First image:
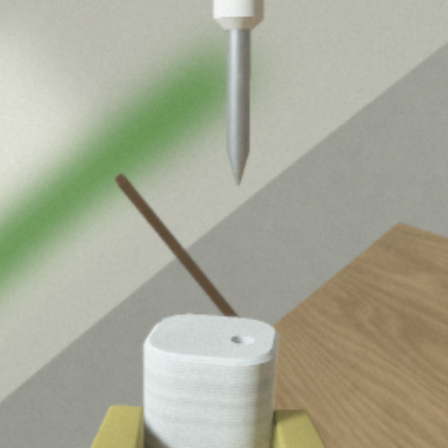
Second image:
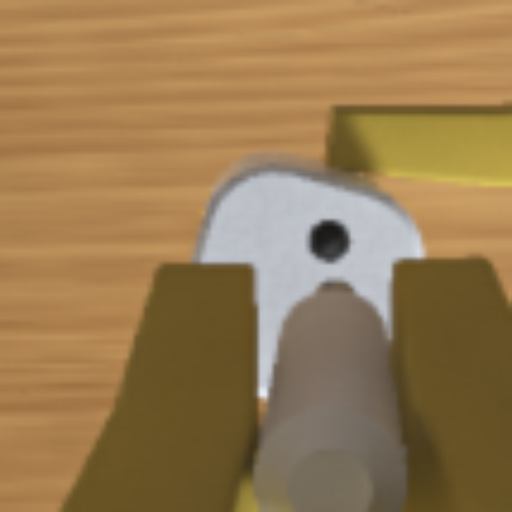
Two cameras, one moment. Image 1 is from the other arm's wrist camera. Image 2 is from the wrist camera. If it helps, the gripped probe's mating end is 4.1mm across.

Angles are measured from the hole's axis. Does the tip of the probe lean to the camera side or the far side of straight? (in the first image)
It leans to the camera side, by 2°.

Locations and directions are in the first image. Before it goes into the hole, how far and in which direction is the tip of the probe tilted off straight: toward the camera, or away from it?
2° toward the camera

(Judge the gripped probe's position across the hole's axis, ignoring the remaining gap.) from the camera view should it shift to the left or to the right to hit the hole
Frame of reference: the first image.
to the right

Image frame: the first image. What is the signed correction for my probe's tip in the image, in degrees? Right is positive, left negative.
-2°
